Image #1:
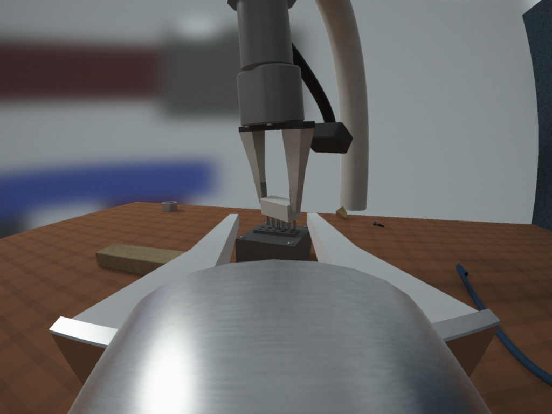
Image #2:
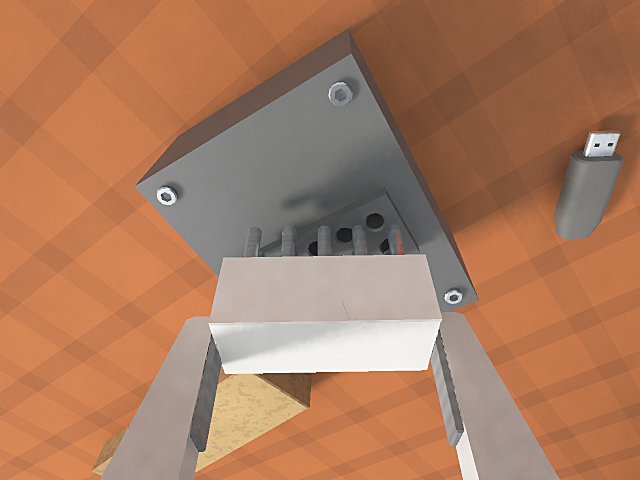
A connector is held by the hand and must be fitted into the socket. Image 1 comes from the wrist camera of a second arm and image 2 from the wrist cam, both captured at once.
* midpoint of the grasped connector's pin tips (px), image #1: [281, 227]
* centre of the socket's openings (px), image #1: [276, 229]
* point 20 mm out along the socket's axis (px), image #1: [276, 210]
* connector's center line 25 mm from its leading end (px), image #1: [279, 204]
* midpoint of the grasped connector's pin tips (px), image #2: [324, 243]
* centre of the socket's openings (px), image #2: [325, 261]
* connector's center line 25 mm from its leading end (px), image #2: [325, 331]
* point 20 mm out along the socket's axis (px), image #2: [322, 318]
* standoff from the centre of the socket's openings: 1.6 mm
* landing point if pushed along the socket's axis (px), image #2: [324, 239]
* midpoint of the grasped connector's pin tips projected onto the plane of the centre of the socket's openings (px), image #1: [281, 228]

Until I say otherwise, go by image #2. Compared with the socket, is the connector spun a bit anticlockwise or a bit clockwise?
clockwise

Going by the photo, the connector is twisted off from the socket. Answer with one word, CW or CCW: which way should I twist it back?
CCW

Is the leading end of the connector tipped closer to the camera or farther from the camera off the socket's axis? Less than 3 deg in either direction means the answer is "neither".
closer

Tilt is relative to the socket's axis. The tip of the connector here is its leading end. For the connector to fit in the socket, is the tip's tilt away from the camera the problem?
No

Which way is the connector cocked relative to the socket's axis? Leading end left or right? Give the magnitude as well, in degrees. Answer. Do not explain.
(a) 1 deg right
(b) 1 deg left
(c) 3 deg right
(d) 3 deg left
d

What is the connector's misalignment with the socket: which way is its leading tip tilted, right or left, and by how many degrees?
Left, 3 degrees

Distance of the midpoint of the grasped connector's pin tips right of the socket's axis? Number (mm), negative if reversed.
-0.4

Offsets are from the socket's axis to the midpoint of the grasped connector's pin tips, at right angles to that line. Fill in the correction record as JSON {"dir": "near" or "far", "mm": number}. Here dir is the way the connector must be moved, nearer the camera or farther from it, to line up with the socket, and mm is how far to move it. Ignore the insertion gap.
{"dir": "far", "mm": 6.6}

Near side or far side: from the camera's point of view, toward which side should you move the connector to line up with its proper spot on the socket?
Far side
